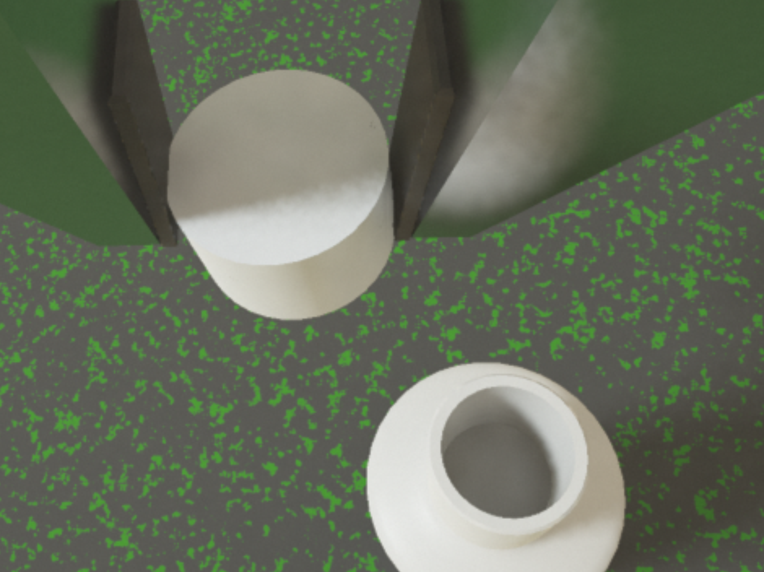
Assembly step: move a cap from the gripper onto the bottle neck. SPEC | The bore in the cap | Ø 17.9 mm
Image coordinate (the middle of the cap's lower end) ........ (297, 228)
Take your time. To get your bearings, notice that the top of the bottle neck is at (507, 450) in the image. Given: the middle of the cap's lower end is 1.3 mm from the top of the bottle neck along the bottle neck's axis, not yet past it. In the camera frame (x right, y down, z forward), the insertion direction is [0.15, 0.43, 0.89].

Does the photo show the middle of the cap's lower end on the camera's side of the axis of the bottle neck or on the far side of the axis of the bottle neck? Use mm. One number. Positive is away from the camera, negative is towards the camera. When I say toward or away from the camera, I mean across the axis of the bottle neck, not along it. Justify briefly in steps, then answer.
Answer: Leading end at (297, 228), bottle neck at (507, 450)
Gap along the axis ≈ 1.3 mm
Pushed straight on, it lands at (299, 233)
Its miss has a component of 237.8 px away from the camera
Scale that way ≈ 8.64 px/mm
Offset = 237.8 / 8.64 = 27.5 mm
Final answer: 27.5
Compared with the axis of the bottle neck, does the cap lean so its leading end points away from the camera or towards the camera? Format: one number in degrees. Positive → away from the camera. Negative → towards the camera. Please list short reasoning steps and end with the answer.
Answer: If it were straight, the cap would be seen about 28° from end-on
It's seen about 28° from end-on
Its tail end leans 28 - 28 = 0°
Final answer: 0
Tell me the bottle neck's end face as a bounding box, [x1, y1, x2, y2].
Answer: [427, 373, 590, 534]
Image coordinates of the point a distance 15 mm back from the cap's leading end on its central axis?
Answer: (274, 162)
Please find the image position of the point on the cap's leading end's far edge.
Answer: (291, 147)
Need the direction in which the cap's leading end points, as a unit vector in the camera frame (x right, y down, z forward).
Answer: [0.15, 0.43, 0.89]
